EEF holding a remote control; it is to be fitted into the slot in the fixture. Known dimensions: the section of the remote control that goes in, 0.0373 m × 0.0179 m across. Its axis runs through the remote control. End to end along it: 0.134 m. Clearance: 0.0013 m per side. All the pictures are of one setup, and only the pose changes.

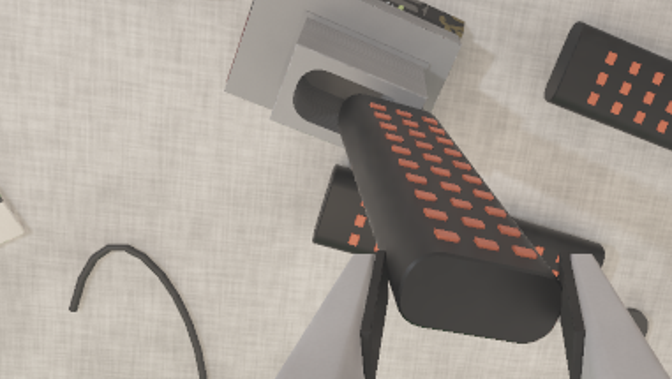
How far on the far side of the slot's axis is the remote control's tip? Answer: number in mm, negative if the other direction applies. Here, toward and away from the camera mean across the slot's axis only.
4.1
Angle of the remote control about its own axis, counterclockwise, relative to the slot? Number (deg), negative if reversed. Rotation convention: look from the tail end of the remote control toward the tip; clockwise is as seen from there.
6
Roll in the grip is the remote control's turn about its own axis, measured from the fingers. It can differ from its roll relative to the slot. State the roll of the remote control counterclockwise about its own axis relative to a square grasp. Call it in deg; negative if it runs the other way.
-19
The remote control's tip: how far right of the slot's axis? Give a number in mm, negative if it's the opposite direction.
14.8
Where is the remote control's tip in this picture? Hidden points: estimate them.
(389, 125)
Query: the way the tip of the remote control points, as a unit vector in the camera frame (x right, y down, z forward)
[-0.25, -0.41, 0.88]
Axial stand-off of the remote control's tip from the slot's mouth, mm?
2.7 mm

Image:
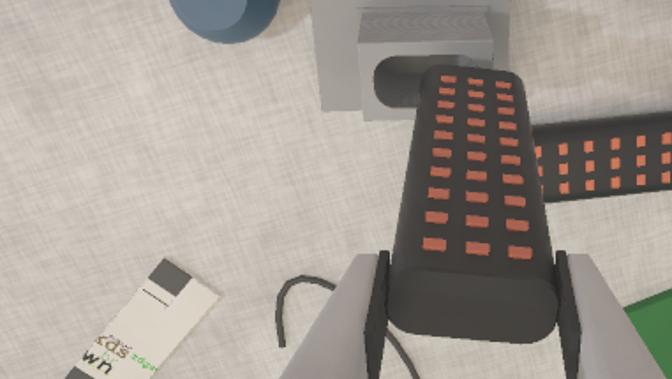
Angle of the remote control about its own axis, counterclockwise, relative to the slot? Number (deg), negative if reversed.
-6
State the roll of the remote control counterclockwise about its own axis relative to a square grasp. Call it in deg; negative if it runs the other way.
-6
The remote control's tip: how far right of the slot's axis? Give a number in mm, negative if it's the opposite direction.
15.9
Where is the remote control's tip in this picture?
(472, 90)
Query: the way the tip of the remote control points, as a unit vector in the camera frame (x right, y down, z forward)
[0.00, -0.51, 0.86]
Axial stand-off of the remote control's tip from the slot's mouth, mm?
11.6 mm

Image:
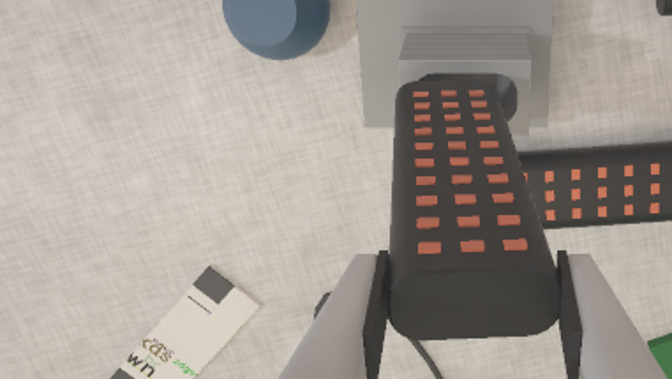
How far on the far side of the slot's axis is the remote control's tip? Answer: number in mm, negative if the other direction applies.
-1.9
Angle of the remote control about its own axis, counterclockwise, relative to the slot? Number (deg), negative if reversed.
0
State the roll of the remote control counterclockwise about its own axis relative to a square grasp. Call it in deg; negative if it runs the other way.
0
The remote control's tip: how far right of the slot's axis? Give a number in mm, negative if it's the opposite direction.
-6.7
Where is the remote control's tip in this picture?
(446, 104)
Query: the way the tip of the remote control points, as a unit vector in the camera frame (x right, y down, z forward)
[-0.07, -0.48, 0.87]
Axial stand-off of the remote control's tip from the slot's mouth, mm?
12.0 mm

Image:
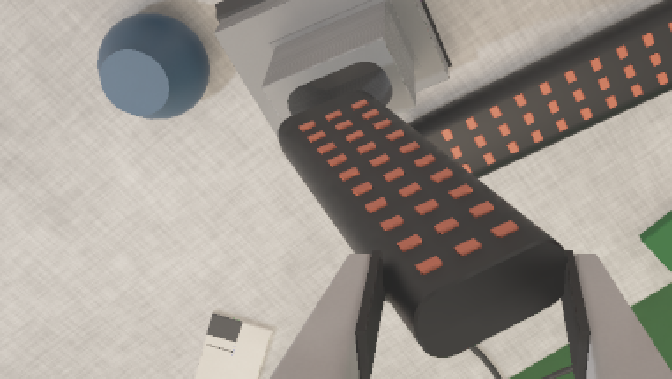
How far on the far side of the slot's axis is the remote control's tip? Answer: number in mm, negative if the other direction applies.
1.8
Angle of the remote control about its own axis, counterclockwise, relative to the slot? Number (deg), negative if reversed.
-8
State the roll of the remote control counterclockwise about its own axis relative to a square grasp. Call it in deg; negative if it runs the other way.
16
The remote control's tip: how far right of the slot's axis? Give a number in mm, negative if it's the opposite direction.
-2.3
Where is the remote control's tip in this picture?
(329, 126)
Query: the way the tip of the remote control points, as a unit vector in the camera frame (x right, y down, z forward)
[-0.42, -0.40, 0.82]
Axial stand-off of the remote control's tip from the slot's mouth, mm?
20.9 mm

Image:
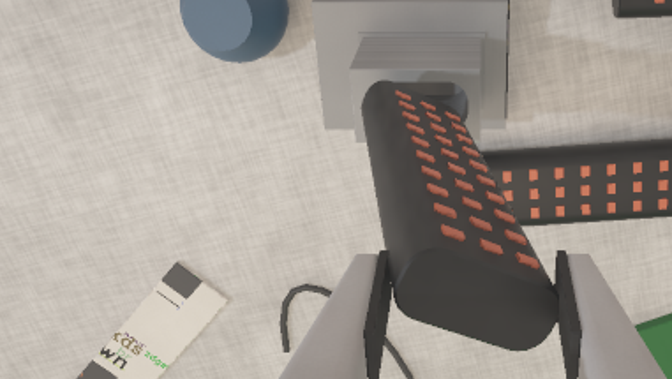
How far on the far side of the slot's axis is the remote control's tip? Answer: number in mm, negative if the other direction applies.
-2.8
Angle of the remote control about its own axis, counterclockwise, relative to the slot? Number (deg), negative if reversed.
-27
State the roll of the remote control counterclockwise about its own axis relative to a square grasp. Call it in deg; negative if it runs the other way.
-26
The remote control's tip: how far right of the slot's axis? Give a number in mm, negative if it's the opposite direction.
-1.2
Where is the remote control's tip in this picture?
(411, 115)
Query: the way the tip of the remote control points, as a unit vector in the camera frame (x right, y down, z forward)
[-0.18, -0.44, 0.88]
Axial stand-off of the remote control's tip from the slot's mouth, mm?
16.7 mm

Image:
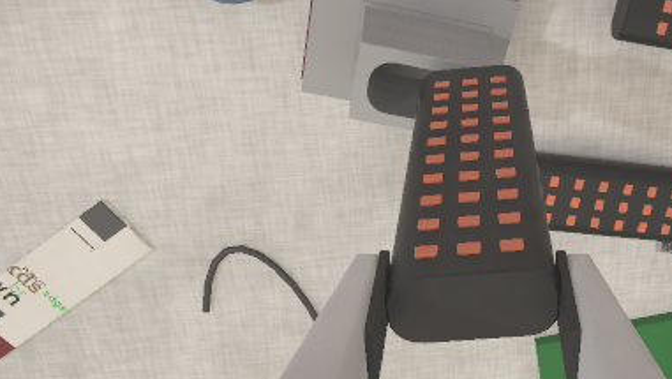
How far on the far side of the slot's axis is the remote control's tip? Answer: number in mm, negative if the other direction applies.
-2.3
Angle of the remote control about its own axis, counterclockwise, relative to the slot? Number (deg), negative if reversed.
19
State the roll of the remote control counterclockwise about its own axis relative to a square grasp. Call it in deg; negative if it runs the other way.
5
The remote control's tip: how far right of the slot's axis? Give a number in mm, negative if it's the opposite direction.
18.9
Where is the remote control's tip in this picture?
(472, 90)
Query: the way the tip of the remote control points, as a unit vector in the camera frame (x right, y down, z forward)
[0.00, -0.51, 0.86]
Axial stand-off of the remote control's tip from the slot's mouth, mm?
7.6 mm

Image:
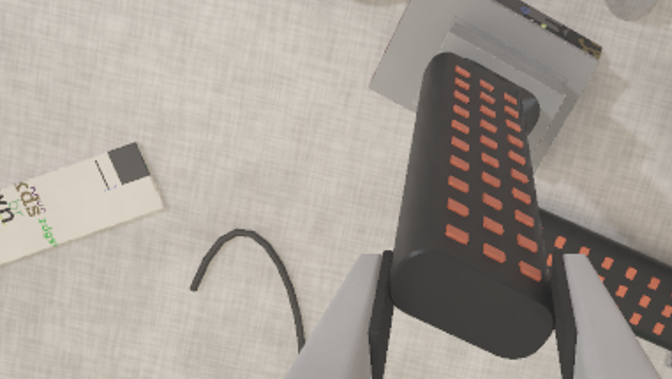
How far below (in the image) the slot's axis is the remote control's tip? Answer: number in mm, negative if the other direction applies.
-4.8
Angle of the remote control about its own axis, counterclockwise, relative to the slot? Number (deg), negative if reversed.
-2
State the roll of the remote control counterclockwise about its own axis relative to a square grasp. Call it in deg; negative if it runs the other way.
-30
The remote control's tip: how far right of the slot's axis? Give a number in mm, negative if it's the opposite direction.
-5.6
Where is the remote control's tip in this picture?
(472, 90)
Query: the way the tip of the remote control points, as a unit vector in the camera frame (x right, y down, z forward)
[0.00, -0.51, 0.86]
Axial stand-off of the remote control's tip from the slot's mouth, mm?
Hard to tell when looking along the axis: probably 0 to 12 mm. A look from the side would settle it.

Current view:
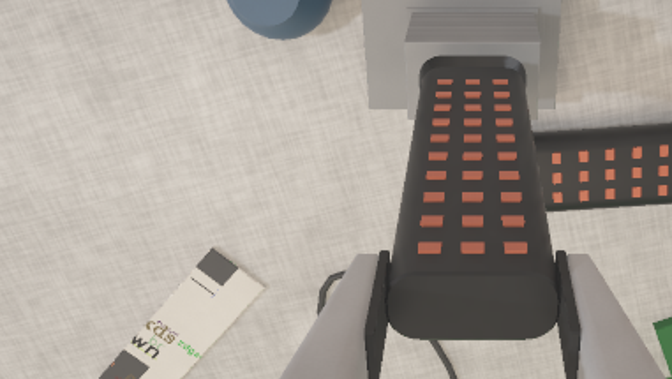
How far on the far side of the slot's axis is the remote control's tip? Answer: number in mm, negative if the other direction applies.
0.0
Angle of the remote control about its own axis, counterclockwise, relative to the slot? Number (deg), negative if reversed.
0
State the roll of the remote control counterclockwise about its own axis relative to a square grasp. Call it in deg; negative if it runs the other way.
0
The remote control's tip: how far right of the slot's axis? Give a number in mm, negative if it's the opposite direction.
0.0
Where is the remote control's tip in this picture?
(472, 90)
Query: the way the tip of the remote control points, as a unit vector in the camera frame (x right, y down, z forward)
[0.00, -0.51, 0.86]
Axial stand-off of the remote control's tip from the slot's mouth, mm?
9.1 mm
